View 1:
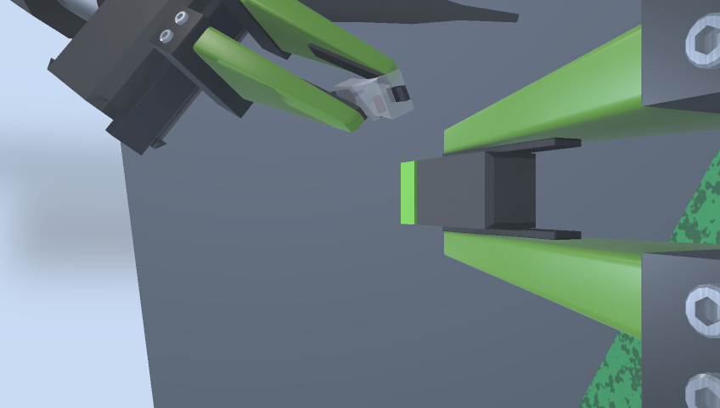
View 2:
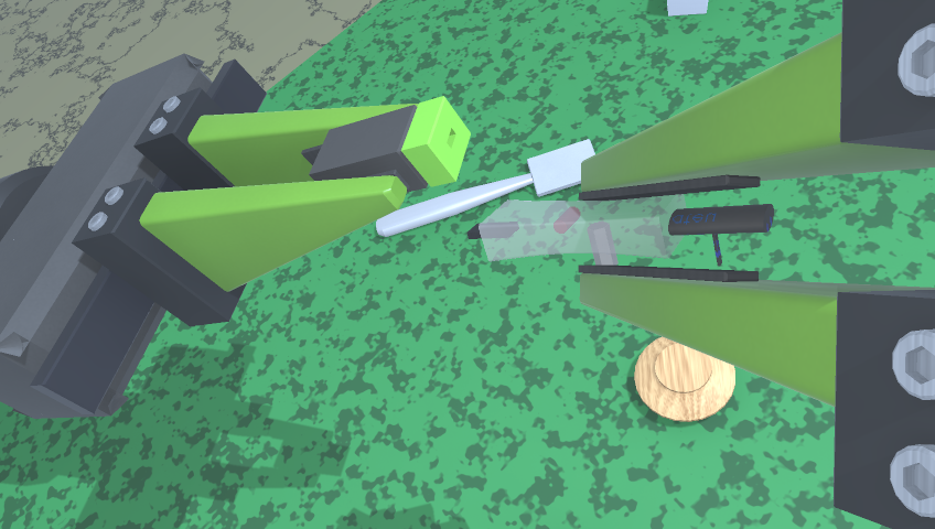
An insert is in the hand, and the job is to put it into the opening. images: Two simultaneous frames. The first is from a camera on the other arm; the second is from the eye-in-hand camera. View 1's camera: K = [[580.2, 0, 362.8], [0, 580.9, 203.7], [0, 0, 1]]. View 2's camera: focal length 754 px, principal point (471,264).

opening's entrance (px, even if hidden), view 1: (421,193)
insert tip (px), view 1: (405,93)
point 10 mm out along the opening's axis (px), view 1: (401,194)
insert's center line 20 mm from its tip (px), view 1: (373,96)
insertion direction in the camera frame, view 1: [0.41, 0.00, -0.91]
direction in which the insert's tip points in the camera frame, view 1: [0.39, 0.13, -0.91]
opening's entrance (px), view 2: (451,138)
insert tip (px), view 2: (472,231)
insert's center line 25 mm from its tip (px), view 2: (597,225)
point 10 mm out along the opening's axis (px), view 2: (492,127)
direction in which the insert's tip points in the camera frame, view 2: [-0.82, 0.01, 0.58]
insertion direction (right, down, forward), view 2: [-0.84, 0.13, 0.53]
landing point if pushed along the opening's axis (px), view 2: (424,239)
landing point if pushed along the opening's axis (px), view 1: (427,84)
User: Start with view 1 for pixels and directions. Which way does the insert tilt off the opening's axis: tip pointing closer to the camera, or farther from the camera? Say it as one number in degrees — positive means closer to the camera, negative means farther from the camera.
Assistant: 2.7
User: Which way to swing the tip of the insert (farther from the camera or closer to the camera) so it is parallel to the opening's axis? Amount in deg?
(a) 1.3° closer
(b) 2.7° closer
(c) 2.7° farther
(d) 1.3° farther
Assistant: c
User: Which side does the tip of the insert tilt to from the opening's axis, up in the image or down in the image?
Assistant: down
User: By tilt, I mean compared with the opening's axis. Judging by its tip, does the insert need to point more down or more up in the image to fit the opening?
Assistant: up
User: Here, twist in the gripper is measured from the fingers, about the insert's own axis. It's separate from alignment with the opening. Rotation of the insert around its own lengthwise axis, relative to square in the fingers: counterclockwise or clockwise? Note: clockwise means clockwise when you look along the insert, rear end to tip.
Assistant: counterclockwise
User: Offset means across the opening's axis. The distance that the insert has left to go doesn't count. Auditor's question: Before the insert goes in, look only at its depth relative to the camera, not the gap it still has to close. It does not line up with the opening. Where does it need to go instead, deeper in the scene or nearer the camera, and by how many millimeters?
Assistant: Nearer the camera, 7.1 mm
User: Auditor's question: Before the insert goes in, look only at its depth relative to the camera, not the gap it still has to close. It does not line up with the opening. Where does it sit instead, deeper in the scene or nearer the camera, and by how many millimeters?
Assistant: Deeper in the scene, 7.1 mm
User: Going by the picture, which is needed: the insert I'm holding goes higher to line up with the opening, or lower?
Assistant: lower
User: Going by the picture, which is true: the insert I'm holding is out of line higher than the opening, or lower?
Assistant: higher
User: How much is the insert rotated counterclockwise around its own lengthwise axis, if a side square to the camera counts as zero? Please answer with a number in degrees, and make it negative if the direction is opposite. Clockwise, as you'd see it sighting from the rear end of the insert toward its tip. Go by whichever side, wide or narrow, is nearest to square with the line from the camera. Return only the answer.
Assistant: -17.1
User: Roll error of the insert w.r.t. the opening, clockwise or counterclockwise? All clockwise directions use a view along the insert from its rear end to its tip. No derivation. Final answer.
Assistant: clockwise
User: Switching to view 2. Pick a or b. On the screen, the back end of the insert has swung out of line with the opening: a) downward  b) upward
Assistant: a
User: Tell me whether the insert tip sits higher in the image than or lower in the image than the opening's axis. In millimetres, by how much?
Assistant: 18.5 mm lower
